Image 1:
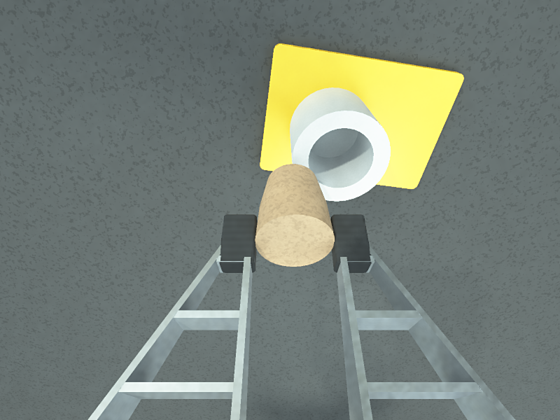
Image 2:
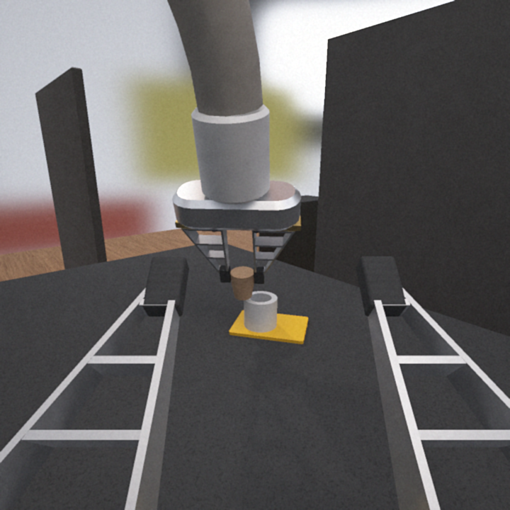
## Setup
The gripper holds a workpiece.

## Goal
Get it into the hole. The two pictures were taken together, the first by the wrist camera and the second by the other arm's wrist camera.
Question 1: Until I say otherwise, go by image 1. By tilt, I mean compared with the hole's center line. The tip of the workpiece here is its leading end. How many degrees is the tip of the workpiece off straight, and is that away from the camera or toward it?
10°, toward the camera

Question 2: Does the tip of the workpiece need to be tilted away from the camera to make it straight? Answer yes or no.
yes

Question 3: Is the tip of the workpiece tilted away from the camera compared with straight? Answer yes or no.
no

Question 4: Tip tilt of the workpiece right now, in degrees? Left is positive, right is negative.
-2°

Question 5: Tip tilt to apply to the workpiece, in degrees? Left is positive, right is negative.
+2°

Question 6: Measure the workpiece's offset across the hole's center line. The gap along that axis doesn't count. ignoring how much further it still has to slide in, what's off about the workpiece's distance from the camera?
it's too far

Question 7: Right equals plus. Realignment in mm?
18 mm

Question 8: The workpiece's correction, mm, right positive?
18 mm

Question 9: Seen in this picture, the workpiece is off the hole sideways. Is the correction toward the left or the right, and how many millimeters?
Toward the right, 18 mm
